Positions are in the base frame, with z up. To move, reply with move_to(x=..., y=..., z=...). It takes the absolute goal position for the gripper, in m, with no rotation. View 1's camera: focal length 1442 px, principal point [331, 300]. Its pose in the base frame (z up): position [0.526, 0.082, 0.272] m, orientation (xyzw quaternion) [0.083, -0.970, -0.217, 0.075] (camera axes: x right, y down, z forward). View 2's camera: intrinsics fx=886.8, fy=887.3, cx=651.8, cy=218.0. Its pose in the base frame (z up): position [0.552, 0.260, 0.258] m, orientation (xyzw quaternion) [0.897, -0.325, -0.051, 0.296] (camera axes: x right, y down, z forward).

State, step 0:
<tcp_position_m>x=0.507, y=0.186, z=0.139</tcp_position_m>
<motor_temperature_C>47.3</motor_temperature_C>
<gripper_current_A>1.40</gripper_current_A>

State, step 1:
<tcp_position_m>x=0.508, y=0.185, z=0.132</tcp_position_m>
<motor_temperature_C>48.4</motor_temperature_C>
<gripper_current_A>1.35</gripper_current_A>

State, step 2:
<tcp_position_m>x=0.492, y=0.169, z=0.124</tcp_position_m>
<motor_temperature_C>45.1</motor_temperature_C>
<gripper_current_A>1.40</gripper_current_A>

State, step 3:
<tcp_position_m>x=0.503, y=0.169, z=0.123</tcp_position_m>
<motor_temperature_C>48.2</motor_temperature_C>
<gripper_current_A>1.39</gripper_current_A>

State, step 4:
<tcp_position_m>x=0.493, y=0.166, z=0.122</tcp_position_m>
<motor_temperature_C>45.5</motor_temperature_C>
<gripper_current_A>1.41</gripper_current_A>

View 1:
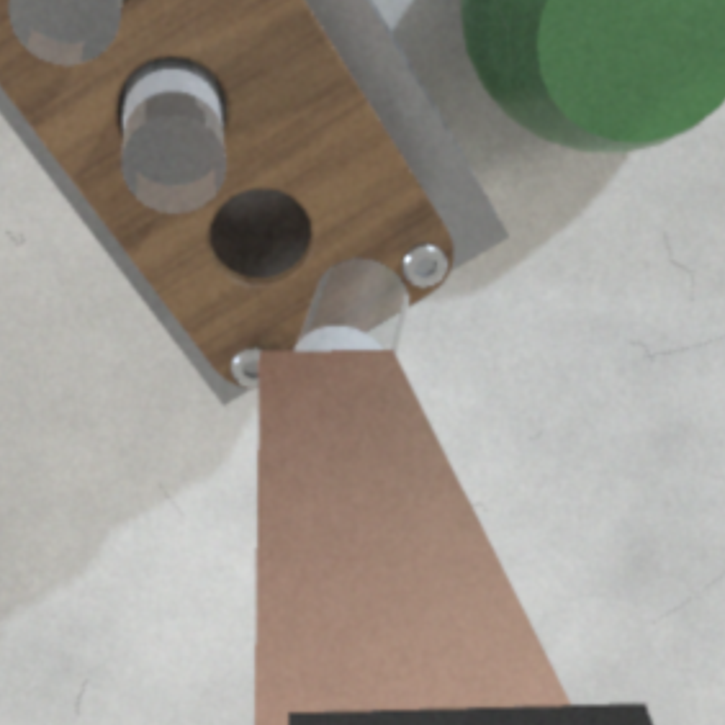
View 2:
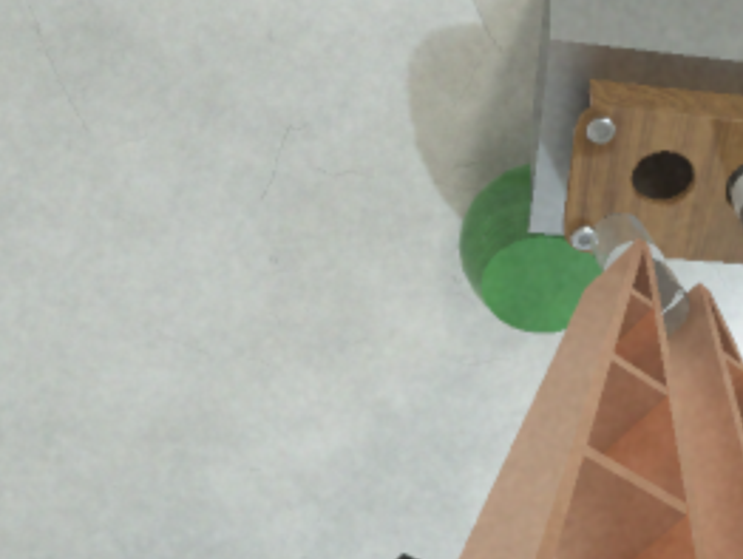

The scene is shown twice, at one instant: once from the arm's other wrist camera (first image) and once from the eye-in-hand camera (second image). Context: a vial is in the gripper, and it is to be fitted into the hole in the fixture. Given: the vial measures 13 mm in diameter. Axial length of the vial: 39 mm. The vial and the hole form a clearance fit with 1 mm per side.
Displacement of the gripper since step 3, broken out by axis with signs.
x=-0.010, y=-0.003, z=-0.001
